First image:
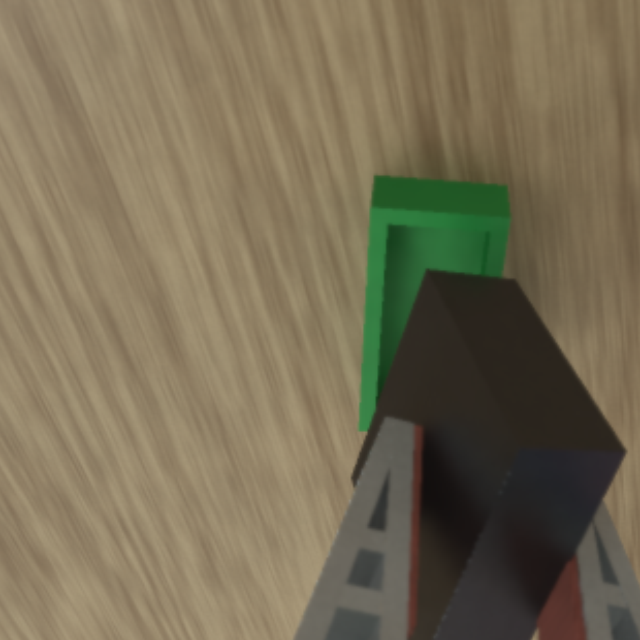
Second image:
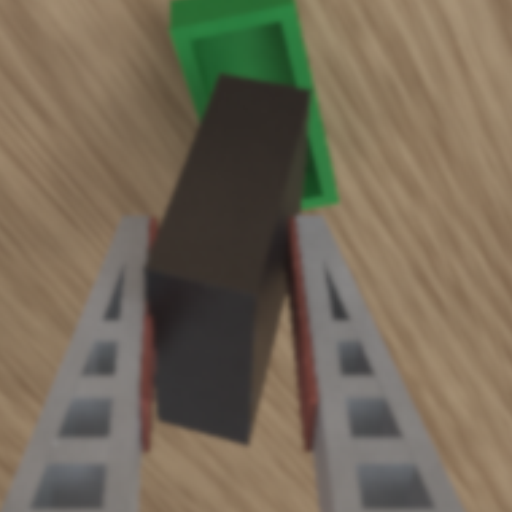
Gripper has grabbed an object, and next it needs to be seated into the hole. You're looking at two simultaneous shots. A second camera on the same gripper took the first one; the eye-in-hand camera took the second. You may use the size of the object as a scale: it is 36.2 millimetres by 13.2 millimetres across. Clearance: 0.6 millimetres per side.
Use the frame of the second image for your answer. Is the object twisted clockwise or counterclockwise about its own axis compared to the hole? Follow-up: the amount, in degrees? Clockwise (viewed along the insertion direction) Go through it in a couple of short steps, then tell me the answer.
Across its leading end, its midline runs from x=219, y=157 to x=304, y=175
Matched to the hole, that would run from x=221, y=164 to x=303, y=167
So it's rolled about 14° clockwise
Answer: clockwise, 14 degrees
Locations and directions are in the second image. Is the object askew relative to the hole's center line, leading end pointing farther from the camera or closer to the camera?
closer
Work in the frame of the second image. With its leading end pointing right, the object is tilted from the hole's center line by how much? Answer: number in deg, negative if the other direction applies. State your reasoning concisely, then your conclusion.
Leading end at x=261, y=166
30 mm back along its center line: x=209, y=338
If it were straight, that would be at x=276, y=330
The difference has a component of 68.3 px left
At about 7.89 px/mm, that's 68.3 / 7.89 = 8.7 mm
Its tail end leans asin(8.7 / 30) = 17° that way, so its leading end points right
Answer: 17
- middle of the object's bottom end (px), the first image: x=430, y=381
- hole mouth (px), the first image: x=428, y=332
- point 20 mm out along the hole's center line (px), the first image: x=426, y=429
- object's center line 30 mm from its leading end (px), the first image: x=504, y=546
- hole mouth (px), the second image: x=260, y=122
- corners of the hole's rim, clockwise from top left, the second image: x=189, y=40, x=281, y=20, x=323, y=196, x=242, y=210
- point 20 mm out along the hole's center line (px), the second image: x=268, y=211
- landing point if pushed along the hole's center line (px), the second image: x=257, y=122
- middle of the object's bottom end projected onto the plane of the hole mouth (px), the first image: x=431, y=333
